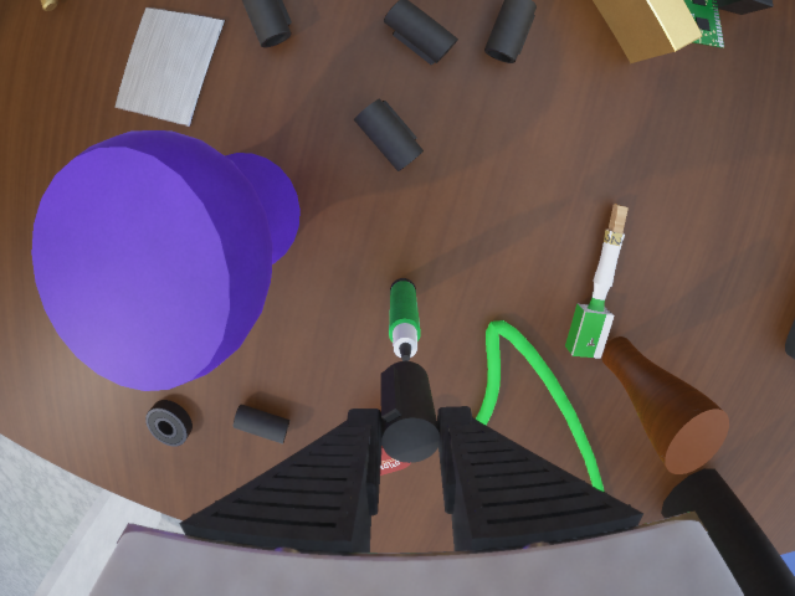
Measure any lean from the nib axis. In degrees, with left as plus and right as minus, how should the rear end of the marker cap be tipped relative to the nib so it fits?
+2.0°
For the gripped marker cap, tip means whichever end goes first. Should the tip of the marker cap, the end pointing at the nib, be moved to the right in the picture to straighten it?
Yes
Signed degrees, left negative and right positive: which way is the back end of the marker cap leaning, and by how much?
+2.0°
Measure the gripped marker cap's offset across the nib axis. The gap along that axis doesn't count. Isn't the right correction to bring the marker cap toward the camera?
Yes
